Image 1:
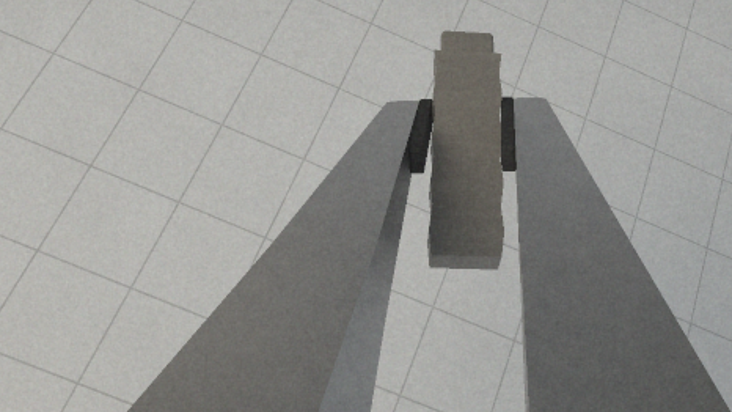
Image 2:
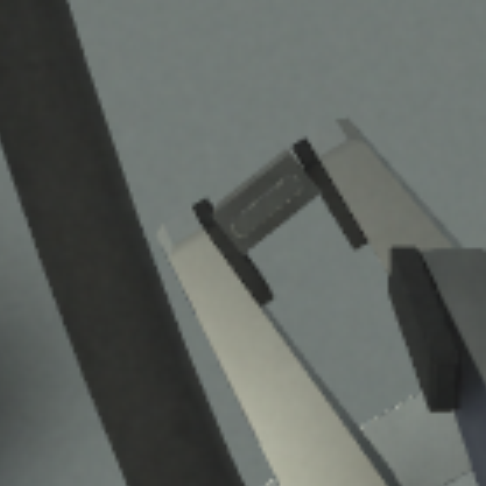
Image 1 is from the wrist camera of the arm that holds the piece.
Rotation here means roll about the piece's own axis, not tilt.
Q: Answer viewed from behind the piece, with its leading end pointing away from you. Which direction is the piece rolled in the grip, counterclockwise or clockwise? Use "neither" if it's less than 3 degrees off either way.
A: clockwise

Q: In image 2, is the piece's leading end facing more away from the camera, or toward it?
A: toward

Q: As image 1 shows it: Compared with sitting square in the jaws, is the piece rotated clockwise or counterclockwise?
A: clockwise
